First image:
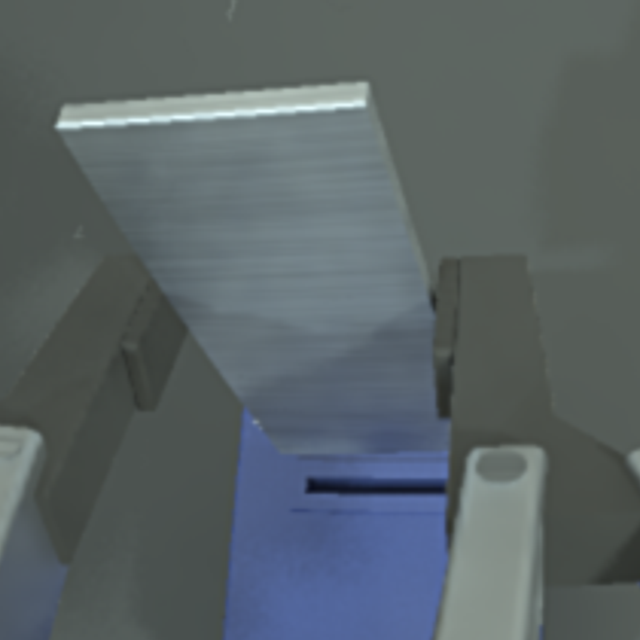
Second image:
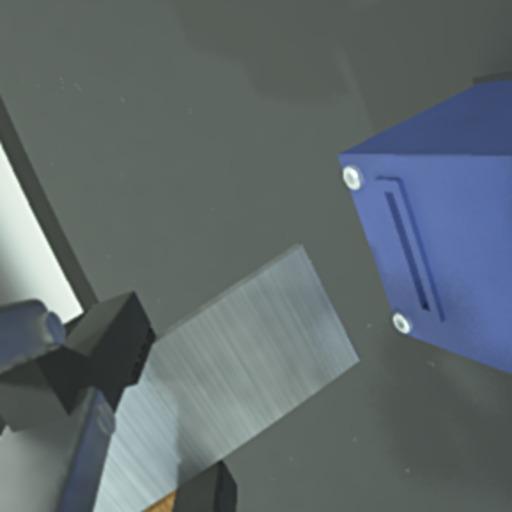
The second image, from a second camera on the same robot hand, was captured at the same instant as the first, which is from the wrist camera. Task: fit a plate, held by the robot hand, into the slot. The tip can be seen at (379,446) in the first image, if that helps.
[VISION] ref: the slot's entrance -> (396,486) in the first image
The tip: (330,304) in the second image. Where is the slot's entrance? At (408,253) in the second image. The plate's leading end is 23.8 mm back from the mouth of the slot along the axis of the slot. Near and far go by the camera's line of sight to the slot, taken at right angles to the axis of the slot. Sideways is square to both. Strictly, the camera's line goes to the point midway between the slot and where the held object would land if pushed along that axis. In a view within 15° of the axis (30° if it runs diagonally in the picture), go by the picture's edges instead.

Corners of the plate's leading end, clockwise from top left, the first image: (282,439), (481,434), (481,450), (281,455)
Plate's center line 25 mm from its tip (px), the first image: (341,375)
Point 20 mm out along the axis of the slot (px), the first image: (382,452)
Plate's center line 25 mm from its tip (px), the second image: (236,369)
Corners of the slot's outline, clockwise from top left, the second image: (383,191), (392,192), (430,311), (421,308)
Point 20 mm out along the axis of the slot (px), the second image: (343,295)
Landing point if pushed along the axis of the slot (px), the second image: (408,253)
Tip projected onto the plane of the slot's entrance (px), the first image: (396,487)
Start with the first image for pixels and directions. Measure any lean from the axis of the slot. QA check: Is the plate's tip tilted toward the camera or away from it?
The tip is tilted 6° toward the camera.
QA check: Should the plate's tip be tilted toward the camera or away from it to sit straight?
The tip should be tilted 6° away from the camera.
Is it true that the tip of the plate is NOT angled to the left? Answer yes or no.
yes
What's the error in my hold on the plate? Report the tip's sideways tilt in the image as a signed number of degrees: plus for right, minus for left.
3°
